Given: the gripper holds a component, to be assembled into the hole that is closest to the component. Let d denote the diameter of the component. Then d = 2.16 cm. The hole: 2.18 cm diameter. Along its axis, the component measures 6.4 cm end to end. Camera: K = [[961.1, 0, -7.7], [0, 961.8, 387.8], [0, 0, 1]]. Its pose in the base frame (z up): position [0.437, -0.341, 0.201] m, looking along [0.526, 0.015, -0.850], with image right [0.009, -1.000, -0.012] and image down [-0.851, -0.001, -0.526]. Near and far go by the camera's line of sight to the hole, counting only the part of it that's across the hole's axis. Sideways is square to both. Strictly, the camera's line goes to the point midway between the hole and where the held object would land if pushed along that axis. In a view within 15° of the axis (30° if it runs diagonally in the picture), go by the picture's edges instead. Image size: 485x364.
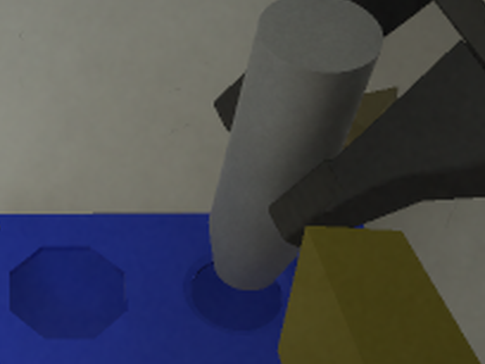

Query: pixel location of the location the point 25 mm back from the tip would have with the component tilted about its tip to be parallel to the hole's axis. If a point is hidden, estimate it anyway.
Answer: (271, 189)
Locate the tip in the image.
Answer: (246, 265)
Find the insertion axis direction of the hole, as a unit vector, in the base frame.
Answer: [0.00, 0.00, -1.00]
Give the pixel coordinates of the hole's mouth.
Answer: (237, 290)
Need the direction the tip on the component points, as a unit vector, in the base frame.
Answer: [-0.01, -0.01, -1.00]
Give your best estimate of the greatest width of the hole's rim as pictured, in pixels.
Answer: 93
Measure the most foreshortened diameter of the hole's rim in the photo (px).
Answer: 71
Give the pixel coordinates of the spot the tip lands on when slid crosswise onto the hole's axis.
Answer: (246, 265)
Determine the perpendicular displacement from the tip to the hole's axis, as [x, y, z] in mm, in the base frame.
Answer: [0.1, 0.0, 0.0]
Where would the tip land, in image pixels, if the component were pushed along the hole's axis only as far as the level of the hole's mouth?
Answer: (237, 291)
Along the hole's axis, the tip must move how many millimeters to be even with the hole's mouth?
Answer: 10 mm
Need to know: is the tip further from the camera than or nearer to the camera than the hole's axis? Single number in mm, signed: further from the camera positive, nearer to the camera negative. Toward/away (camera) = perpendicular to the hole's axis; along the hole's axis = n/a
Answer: 0
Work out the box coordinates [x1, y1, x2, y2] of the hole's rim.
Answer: [191, 255, 283, 327]
